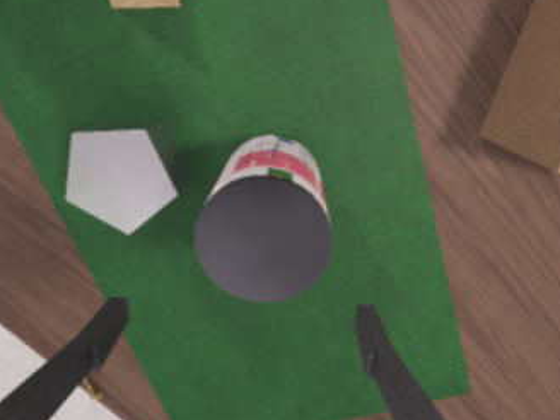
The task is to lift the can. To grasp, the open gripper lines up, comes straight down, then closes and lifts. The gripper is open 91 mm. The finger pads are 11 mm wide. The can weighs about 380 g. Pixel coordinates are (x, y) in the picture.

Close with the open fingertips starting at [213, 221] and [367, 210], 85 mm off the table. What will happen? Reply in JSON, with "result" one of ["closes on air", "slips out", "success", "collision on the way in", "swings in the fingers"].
{"result": "collision on the way in"}
